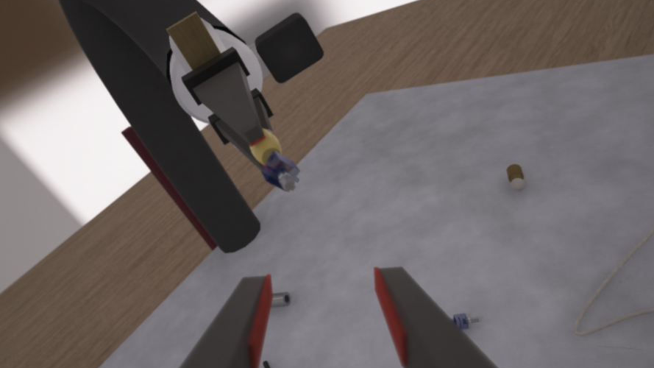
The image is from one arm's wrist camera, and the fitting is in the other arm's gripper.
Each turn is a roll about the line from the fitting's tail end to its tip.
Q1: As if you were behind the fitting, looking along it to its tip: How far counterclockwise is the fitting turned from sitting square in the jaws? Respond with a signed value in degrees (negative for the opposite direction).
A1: -27

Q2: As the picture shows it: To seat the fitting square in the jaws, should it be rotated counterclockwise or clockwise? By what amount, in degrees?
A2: 27° clockwise
